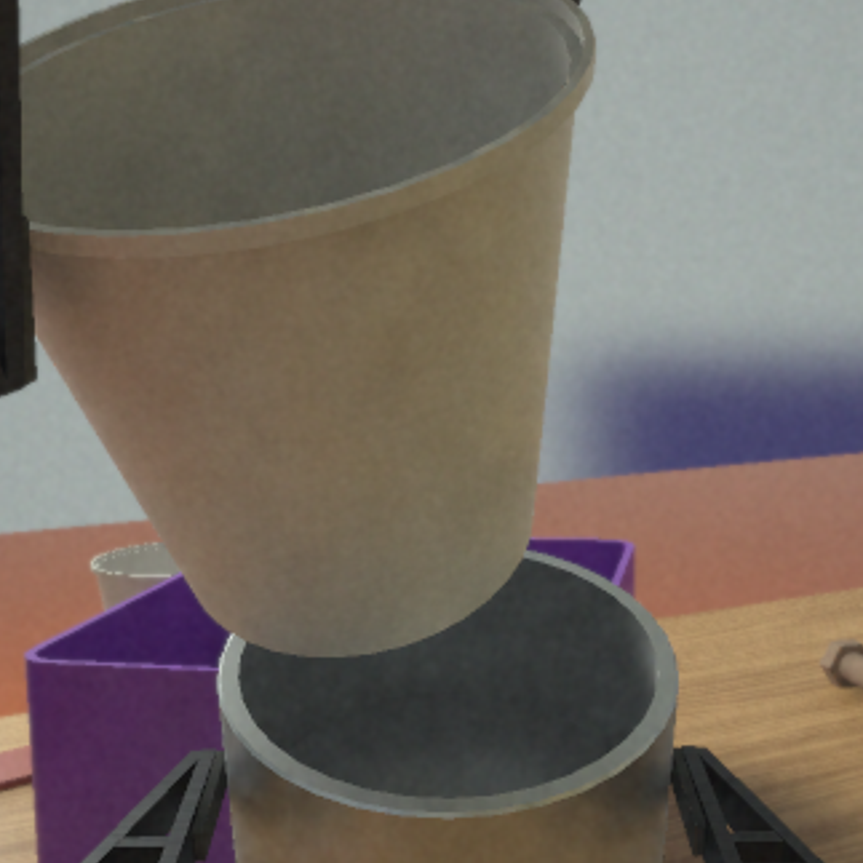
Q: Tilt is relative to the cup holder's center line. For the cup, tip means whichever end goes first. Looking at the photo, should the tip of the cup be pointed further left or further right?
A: It should be pointed further left.
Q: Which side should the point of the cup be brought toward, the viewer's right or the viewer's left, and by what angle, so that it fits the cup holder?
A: The viewer's left, 7.2°
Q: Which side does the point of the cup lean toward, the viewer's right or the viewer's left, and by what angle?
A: The viewer's right, 7.2°
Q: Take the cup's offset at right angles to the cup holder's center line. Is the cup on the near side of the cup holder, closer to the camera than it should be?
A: No
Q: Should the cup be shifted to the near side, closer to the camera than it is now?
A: Yes
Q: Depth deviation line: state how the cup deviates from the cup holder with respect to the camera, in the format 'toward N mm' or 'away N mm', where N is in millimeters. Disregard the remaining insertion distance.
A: away 15.3 mm
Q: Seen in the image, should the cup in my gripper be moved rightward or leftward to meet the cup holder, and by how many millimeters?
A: Rightward, 10.8 mm
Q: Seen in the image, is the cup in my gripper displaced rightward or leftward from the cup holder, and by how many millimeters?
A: Leftward, 10.8 mm
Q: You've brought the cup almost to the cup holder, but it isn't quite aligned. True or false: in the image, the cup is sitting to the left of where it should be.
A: True
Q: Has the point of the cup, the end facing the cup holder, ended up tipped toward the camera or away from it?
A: Away from it
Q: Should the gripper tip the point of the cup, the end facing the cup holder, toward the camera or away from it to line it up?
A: Toward the camera
